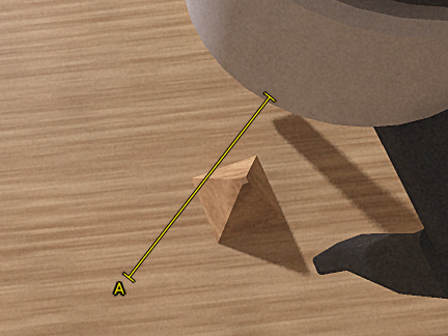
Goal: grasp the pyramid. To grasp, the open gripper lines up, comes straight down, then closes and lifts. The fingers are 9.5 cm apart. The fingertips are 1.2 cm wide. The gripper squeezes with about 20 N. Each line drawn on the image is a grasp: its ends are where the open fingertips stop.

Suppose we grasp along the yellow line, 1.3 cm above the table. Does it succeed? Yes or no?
No
